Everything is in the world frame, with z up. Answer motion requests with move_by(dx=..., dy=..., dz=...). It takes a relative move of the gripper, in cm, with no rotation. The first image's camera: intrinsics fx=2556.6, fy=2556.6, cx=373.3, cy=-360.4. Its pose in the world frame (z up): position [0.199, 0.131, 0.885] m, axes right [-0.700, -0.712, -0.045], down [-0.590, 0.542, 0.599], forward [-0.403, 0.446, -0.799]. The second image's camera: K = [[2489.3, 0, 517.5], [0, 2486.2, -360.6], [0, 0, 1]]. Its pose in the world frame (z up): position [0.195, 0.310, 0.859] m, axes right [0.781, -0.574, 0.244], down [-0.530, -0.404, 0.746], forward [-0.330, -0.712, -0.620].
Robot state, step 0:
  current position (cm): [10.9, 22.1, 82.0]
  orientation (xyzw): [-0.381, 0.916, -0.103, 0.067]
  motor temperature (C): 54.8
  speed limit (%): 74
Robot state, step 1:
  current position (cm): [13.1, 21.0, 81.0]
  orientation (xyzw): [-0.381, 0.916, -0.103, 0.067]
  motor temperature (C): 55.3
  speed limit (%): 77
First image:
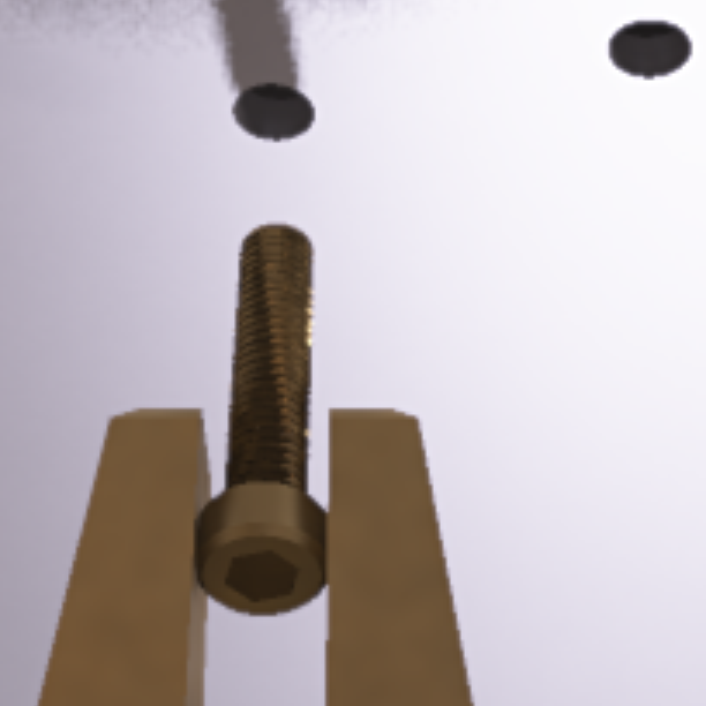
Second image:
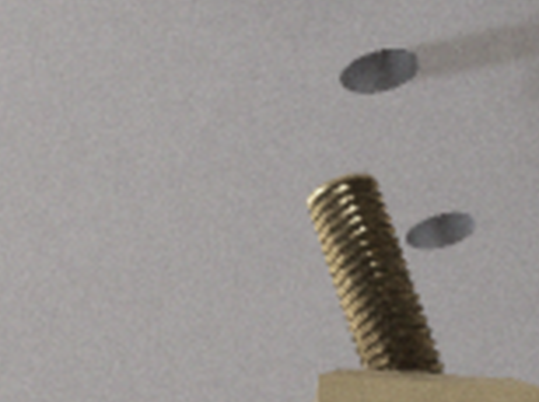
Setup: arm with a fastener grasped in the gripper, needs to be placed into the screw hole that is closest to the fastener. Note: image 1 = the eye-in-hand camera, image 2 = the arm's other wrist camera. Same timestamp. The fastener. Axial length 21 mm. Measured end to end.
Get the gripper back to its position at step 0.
move_by(dx=-2.2, dy=1.1, dz=1.0)
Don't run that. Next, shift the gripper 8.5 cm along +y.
move_by(dx=0.0, dy=8.5, dz=0.0)
